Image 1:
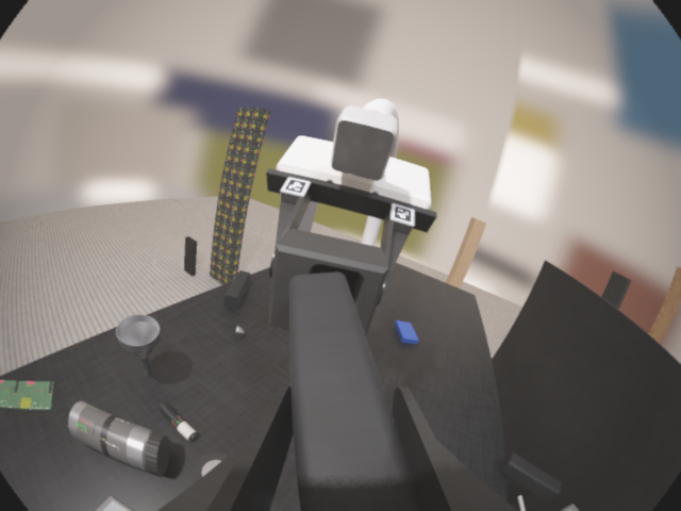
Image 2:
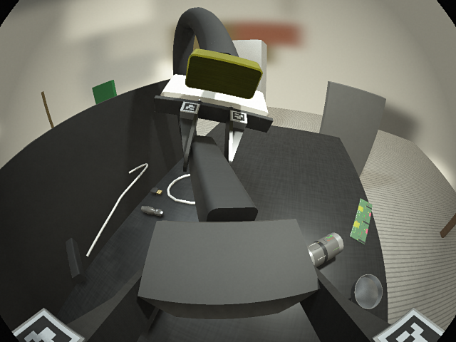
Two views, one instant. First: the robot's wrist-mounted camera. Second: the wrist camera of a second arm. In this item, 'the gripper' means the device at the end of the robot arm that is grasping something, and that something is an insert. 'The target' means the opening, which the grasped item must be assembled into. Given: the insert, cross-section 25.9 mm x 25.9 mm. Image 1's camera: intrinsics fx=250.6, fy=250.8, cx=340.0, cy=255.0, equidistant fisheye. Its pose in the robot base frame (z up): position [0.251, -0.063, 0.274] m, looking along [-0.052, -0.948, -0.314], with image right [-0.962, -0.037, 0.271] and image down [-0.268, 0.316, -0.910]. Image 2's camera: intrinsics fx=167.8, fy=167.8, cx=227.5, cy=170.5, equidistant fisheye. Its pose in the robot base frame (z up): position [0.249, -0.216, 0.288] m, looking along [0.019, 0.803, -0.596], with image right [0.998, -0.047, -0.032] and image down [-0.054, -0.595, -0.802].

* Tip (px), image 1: [318, 296]
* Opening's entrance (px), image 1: [333, 292]
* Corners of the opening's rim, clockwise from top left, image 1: [311, 263], [365, 275], [352, 319], [303, 308]
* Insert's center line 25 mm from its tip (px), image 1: [324, 334]
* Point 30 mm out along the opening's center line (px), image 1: [327, 328]
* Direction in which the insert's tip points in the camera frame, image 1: [-0.16, -0.46, 0.87]
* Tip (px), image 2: [230, 226]
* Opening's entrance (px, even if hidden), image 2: [217, 242]
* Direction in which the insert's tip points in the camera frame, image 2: [0.28, 0.48, -0.83]
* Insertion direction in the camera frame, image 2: [0.05, 0.56, -0.83]
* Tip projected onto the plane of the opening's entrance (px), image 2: [231, 241]
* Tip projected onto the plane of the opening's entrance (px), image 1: [320, 288]
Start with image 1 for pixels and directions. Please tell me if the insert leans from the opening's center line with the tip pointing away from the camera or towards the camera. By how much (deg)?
5° towards
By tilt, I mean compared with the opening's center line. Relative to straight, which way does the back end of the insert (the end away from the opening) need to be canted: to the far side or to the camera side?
Camera side
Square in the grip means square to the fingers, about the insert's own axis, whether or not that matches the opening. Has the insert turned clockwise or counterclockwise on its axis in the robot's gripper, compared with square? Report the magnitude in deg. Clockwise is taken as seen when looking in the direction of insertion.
1° clockwise
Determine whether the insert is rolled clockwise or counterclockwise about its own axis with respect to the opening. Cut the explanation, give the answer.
Counterclockwise
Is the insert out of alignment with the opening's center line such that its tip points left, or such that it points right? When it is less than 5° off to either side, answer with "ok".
Left
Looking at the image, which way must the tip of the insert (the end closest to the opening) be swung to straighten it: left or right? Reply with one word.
right
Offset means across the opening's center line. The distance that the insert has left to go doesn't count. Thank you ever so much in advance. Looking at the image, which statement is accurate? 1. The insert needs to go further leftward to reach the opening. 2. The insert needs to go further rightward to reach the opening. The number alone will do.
2
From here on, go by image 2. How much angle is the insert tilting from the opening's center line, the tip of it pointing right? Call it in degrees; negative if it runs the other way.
+13
